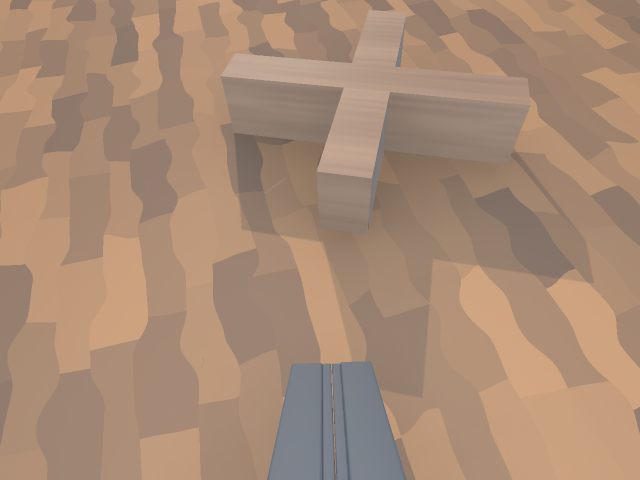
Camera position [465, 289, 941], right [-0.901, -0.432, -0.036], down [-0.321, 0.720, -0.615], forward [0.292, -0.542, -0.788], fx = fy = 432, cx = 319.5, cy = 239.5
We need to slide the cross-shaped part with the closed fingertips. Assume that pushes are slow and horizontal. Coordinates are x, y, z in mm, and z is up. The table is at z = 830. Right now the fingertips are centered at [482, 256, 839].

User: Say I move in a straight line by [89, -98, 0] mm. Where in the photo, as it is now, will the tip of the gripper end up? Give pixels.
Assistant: [237, 85]

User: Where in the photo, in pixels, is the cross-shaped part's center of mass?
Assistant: [368, 107]

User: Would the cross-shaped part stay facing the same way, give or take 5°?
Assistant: No.
